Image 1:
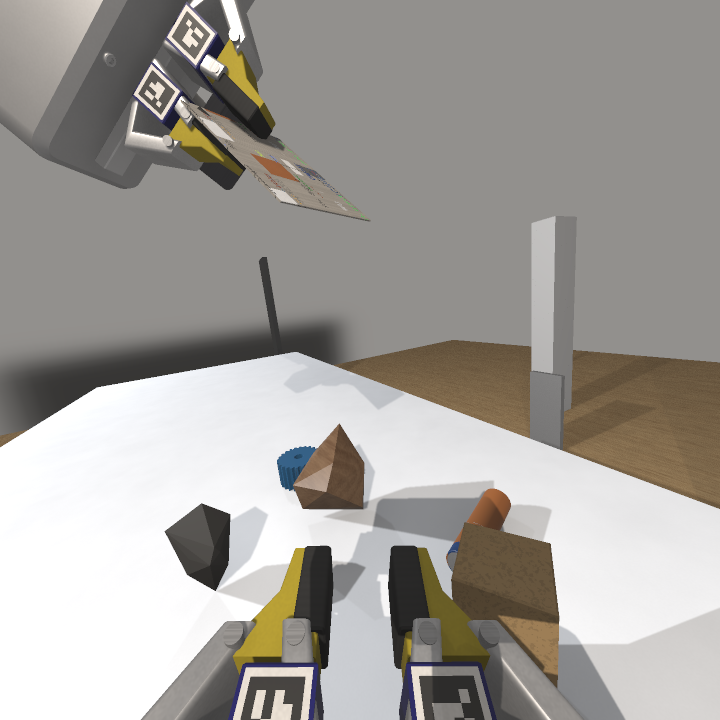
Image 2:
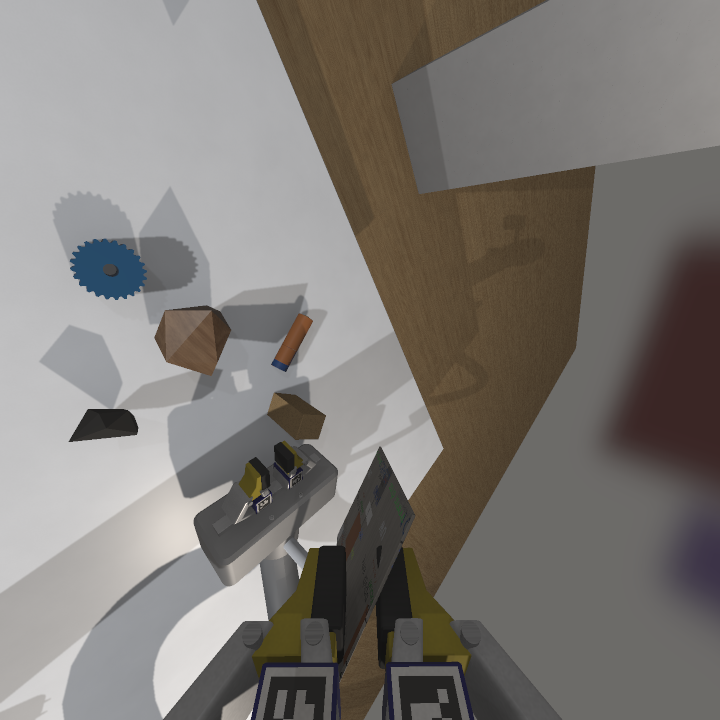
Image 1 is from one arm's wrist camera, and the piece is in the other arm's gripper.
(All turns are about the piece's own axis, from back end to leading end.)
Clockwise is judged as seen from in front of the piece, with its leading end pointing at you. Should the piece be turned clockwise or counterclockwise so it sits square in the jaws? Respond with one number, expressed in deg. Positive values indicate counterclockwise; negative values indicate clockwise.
-26
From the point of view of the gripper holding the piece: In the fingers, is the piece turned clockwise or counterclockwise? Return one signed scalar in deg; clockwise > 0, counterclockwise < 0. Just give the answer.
26
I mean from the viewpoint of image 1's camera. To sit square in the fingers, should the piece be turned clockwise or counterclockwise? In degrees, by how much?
Clockwise, 26°
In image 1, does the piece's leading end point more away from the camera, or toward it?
Toward
